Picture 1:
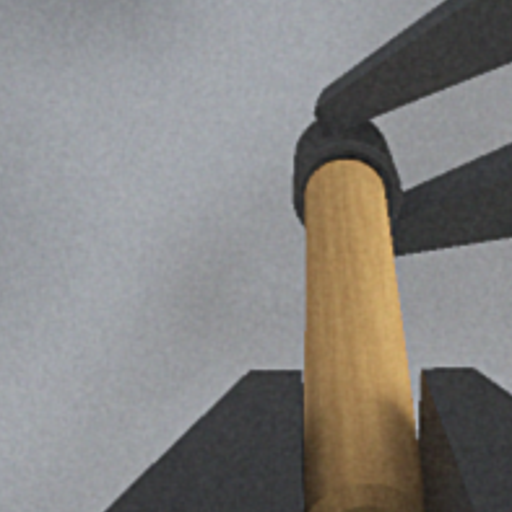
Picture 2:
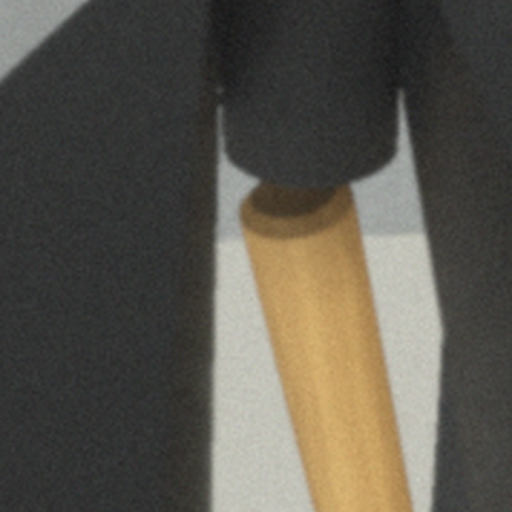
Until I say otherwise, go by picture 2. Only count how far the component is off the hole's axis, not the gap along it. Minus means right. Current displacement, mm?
1.8 mm

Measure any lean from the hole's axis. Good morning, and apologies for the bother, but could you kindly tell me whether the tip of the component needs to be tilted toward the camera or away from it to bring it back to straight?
Away

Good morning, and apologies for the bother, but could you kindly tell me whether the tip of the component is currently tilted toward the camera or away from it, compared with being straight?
Toward

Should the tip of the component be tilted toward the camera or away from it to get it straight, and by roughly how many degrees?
Away from the camera, 5.2°

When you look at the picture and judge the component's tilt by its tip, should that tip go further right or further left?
The tip should go further right.

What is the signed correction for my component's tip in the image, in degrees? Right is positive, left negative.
9.9°
